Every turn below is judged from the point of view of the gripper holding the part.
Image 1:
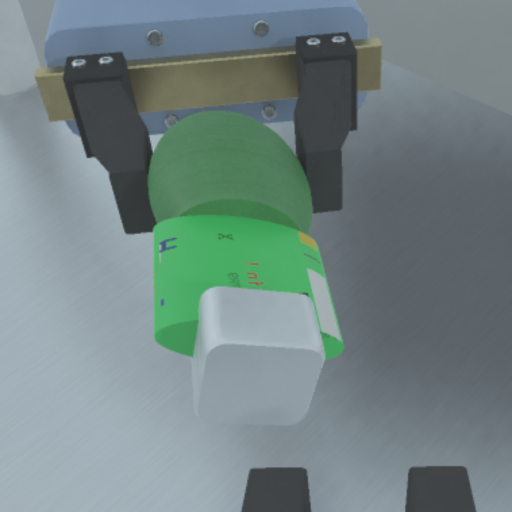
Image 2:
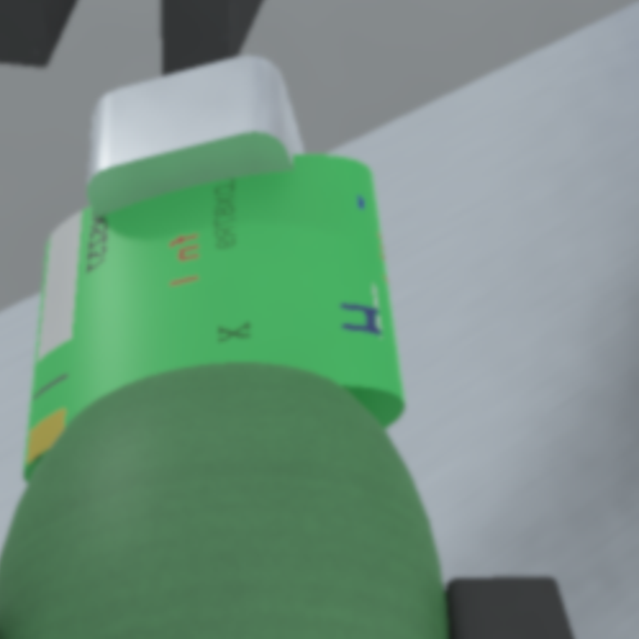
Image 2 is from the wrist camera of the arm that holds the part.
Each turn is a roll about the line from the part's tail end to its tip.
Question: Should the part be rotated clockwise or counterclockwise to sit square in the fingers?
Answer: Clockwise
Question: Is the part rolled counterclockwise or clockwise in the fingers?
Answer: Counterclockwise
